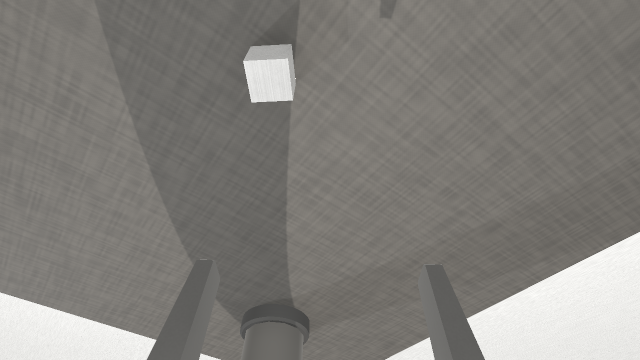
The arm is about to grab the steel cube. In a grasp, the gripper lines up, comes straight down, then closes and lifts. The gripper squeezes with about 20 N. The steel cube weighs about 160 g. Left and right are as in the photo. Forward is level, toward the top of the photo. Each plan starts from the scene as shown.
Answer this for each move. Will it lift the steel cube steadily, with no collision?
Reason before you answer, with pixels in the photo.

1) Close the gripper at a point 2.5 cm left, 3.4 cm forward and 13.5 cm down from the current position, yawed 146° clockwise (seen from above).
Open fingertips: (235, 92) and (336, 24)
Their height above the table: 1.7 cm
Way in: clear.
The fingers overlap it by 1.0 cm from their tips.
Width at the pads: 3.2 cm
Once gripped, the pads press on it about 10° from head-on.
Weight: about 160 g
Center of mass: (271, 73), 0.4 cm horizontally from the middle of where it's gripped
The pads can hold that.
Answer: Yes

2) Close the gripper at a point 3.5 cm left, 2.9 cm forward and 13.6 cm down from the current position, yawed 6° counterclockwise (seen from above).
Open fingertips: (209, 73) and (330, 63)
Their height above the table: 1.7 cm
Way in: clear.
The fingers overlap it by 1.1 cm from their tips.
Width at the pads: 2.7 cm
Once gripped, the pads press on it head-on.
Weight: about 160 g
Center of mass: (271, 73), 0.4 cm horizontally from the middle of where it's gripped
The pads can hold that.
Answer: Yes

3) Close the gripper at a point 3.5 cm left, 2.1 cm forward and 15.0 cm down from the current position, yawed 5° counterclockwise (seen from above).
Open fingertips: (215, 74) and (329, 67)
Their height above the table: 0.3 cm
Way in: clear.
The fingers overlap it by 2.5 cm from their tips.
Width at the pads: 2.7 cm
Once gripped, the pads press on it head-on.
Weight: about 160 g
Center of mass: (271, 73), 0.3 cm horizontally from the middle of where it's gripped
The pads can hold that.
Answer: Yes
